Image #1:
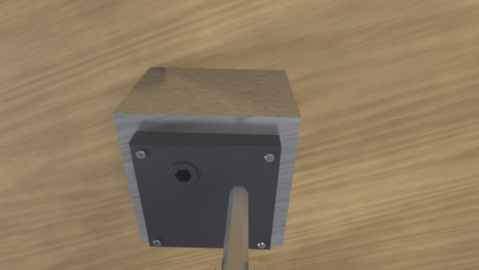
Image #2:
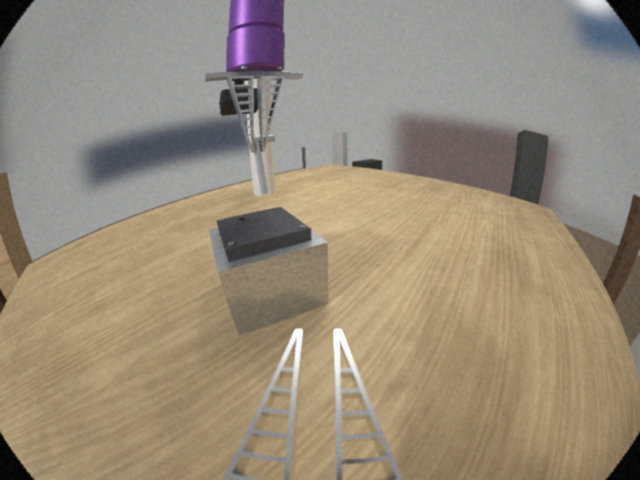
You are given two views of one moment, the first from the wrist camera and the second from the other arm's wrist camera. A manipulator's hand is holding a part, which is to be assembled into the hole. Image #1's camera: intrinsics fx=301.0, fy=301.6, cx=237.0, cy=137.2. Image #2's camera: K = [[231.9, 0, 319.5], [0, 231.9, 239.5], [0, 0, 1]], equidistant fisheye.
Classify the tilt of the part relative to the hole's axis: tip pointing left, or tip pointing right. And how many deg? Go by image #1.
right, 3°
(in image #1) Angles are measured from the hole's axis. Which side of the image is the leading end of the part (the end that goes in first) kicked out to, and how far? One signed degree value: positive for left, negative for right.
-3°
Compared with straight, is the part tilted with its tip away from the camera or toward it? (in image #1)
It's tilted with its tip away from the camera.
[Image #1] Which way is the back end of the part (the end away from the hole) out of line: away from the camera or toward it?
Toward it
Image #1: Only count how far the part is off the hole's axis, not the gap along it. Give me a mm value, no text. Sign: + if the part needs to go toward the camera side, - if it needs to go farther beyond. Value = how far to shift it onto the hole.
-10.8
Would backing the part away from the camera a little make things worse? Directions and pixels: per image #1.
No
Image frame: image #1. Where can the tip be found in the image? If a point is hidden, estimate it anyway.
(238, 193)
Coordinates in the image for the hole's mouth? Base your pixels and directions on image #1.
(183, 175)
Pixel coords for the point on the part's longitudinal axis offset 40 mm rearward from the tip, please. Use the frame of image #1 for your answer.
(235, 252)
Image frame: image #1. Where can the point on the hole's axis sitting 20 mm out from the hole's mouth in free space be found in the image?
(175, 203)
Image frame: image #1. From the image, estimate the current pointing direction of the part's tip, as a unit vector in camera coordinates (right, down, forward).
[0.03, -0.29, 0.96]
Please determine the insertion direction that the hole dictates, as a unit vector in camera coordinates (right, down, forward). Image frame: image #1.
[0.02, -0.53, 0.85]
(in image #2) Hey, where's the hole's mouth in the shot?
(242, 218)
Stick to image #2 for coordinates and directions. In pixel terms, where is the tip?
(265, 193)
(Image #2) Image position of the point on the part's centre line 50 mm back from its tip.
(257, 147)
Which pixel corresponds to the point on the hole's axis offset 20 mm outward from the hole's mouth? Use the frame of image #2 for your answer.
(239, 199)
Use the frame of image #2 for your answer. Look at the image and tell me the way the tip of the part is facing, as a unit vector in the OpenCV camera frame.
[0.16, 0.96, 0.23]
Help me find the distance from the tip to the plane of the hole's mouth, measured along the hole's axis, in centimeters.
1.93 cm
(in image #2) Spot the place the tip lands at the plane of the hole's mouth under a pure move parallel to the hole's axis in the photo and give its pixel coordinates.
(266, 211)
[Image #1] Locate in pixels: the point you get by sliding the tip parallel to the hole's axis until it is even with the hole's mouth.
(239, 166)
